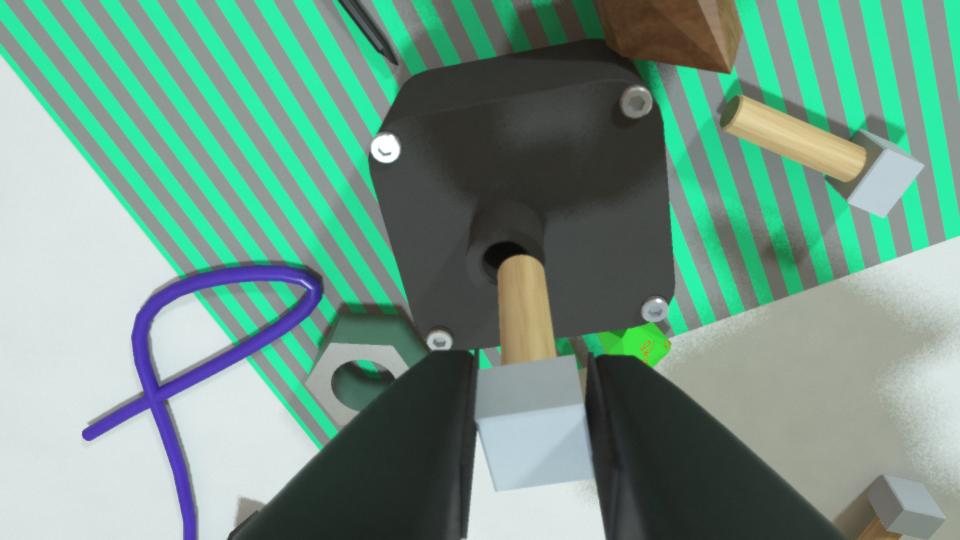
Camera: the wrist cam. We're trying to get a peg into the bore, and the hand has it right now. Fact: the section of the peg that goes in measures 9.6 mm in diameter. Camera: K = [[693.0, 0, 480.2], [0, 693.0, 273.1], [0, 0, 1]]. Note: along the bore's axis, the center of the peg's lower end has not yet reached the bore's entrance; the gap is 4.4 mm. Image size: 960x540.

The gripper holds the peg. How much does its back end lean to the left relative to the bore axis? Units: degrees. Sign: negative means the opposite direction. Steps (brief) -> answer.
Leading end at [520, 273]
30 mm back along its center line: [529, 369]
If it were straight, that would be at [522, 362]
The difference has a component of 7.6 px to the right
At about 5.92 px/mm, that's 7.6 / 5.92 = 1.3 mm
Its back end leans asin(1.3 / 30) = 2° that way, so its leading end points to the left
=> -2
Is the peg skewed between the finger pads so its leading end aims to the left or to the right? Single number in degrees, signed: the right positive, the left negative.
-3
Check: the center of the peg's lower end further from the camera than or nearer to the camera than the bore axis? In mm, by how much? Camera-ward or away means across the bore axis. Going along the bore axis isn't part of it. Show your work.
Leading end at [520, 273], bore at [505, 264]
Gap along the axis ≈ 4.4 mm
Pushed straight in, it lands at [520, 263]
Its miss has a component of 1.0 px nearer to the camera
Scale that way ≈ 4.12 px/mm
Offset = 1.0 / 4.12 = 0.2 mm
=> 0.2 mm nearer
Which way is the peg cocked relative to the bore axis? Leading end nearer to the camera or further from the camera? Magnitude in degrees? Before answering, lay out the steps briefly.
Leading end at [520, 273]
30 mm back along its center line: [529, 369]
If it were straight, that would be at [522, 362]
The difference has a component of 6.9 px further from the camera
At about 4.72 px/mm, that's 6.9 / 4.72 = 1.5 mm
Its back end leans asin(1.5 / 30) = 3° that way, so its leading end points nearer to the camera
=> 3 degrees nearer
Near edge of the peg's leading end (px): [521, 256]
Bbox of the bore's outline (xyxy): [481, 243, 529, 284]
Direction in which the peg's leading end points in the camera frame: [0.00, -0.54, 0.84]
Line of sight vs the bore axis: 29 degrees
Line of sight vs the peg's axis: 33 degrees
